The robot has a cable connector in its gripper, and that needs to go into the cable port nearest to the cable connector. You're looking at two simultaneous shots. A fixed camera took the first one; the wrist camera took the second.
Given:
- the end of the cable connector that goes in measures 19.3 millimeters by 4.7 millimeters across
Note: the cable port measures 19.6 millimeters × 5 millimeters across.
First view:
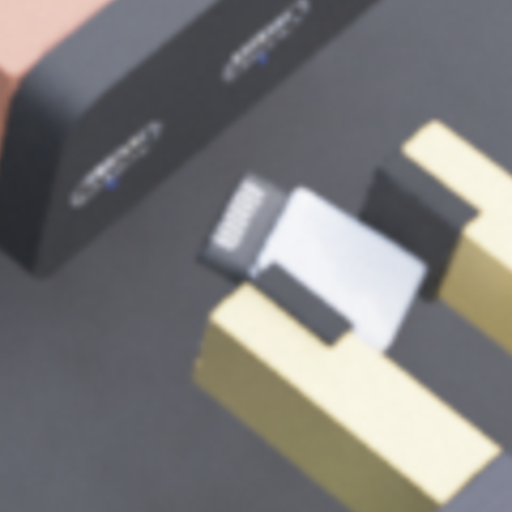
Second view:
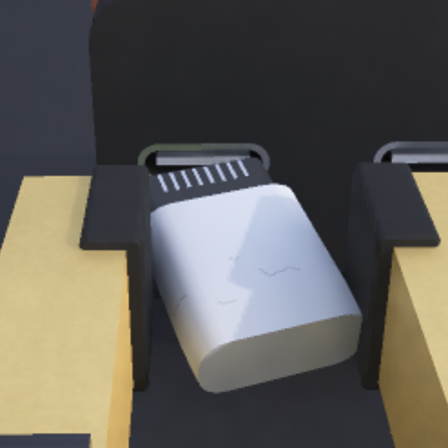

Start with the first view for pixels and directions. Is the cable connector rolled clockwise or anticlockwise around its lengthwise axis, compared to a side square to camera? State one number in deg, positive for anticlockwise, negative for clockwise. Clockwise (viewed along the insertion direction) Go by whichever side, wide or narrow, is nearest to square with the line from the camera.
-34
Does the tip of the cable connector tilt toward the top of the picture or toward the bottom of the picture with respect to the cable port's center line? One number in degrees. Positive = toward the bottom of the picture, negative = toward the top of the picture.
8
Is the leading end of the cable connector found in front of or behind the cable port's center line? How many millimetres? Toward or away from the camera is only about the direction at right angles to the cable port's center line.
In front, 8.3 mm
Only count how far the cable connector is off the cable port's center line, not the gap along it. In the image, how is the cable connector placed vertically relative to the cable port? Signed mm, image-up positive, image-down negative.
+4.1 mm
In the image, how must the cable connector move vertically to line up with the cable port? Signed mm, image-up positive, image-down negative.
-4.1 mm
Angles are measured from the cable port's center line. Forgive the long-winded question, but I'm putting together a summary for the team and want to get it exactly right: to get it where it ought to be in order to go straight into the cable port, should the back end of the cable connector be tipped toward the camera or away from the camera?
Toward
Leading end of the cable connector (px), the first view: (221, 215)
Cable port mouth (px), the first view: (115, 163)
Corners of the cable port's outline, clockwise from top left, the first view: (79, 187), (156, 123), (151, 141), (75, 204)
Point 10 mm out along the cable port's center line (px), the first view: (160, 199)
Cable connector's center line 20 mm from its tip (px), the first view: (327, 278)
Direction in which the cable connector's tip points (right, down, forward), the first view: [-0.85, -0.52, 0.07]
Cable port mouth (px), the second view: (203, 163)
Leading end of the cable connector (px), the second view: (197, 178)
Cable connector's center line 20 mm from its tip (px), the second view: (246, 278)
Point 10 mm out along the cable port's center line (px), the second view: (204, 193)
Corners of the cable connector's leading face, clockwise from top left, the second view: (132, 178), (262, 153), (259, 179), (132, 203)
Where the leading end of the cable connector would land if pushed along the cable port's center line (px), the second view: (196, 112)
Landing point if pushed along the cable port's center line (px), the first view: (119, 135)
